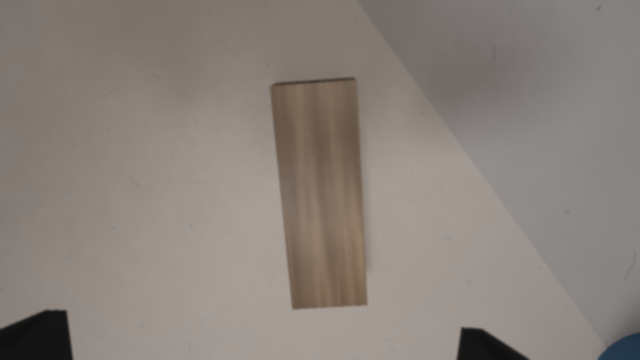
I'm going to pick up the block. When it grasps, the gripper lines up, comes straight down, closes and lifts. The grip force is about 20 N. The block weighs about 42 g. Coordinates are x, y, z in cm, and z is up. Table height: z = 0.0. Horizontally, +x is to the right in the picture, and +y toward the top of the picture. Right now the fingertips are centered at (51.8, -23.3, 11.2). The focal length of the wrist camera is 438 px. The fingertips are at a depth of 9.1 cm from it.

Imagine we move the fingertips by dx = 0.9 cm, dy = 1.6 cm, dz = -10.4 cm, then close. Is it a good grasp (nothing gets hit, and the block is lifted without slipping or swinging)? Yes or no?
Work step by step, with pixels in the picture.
Open fingertips: (223, 156) and (411, 164)
Their height above the table: 0.8 cm
Way in: clear.
The fingers overlap it by 1.5 cm from their tips.
Width at the pads: 3.4 cm
Once gripped, the pads press on it about 5° from head-on.
Weight: about 42 g
Center of mass: (322, 194), 1.4 cm horizontally from the middle of where it's gripped
The pads can hold that.
Answer: Yes

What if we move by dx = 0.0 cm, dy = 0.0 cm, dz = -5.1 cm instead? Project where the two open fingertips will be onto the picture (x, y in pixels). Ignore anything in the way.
(160, 242) and (410, 253)

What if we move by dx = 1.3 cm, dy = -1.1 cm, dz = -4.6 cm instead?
(200, 282) and (453, 292)

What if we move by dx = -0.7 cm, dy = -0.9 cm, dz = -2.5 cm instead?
(101, 312) and (398, 325)

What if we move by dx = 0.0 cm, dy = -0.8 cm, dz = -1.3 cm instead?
(105, 337) and (438, 351)

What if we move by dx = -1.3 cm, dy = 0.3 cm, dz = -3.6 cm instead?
(92, 253) and (373, 265)
